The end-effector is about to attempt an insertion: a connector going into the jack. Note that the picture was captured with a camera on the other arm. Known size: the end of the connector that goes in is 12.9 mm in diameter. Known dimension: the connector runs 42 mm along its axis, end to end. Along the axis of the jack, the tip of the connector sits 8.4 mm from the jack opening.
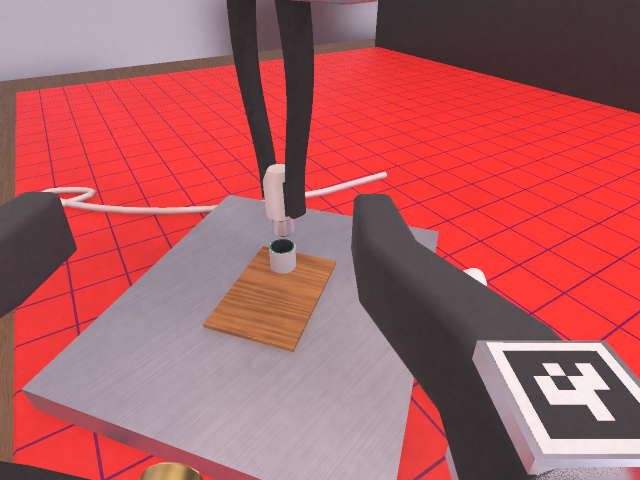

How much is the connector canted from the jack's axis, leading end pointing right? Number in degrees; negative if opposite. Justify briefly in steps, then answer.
Leading end at (284, 232)
30 mm back along its center line: (279, 188)
If it were straight, that would be at (281, 188)
The difference has a component of 1.4 px left
At about 1.79 px/mm, that's 1.4 / 1.79 = 0.8 mm
Its top leans asin(0.8 / 30) = 2° that way, so its leading end points right
So: 2
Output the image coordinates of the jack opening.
(282, 246)
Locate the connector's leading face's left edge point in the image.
(276, 233)
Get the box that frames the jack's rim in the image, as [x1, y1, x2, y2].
[271, 239, 293, 252]
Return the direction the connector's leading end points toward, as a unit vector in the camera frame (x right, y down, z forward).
[0.03, 0.82, 0.58]
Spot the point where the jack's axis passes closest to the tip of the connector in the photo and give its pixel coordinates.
(281, 234)
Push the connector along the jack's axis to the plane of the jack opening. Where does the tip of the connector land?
(284, 243)
